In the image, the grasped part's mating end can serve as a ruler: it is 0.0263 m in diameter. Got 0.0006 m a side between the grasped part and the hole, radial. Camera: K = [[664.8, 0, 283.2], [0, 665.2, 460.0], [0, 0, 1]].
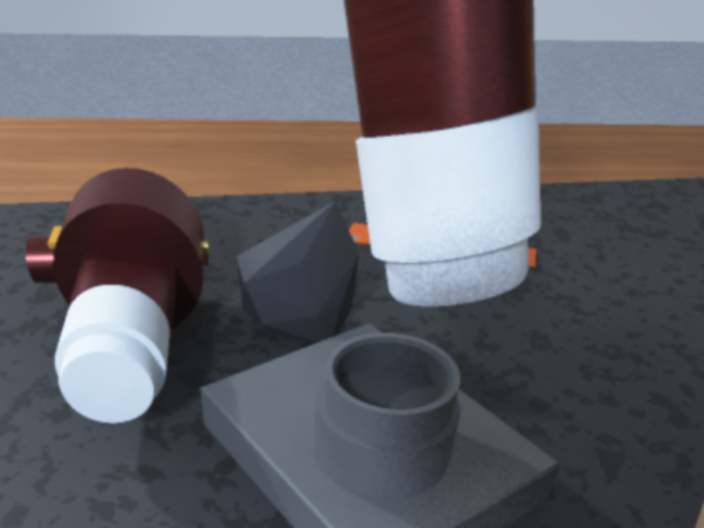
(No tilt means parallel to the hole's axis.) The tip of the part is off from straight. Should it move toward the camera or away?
away
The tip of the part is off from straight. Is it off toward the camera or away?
toward
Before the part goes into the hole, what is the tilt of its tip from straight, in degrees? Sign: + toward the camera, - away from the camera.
+12°
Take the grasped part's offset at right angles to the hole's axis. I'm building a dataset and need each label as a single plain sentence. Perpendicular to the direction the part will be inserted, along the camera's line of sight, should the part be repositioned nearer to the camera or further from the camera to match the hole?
It should be repositioned further from the camera.
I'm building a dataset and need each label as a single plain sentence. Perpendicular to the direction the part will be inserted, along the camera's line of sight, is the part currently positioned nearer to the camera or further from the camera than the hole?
It is positioned nearer to the camera.
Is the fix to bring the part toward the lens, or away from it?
Away from the lens, 12.1 mm.
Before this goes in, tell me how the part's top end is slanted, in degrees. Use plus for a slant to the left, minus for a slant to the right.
+16°
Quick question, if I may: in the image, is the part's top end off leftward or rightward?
It is off 16° leftward.
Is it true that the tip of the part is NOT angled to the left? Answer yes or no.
yes
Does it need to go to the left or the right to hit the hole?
left
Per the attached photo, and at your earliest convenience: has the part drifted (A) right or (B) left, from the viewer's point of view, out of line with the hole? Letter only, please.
A
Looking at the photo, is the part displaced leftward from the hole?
No
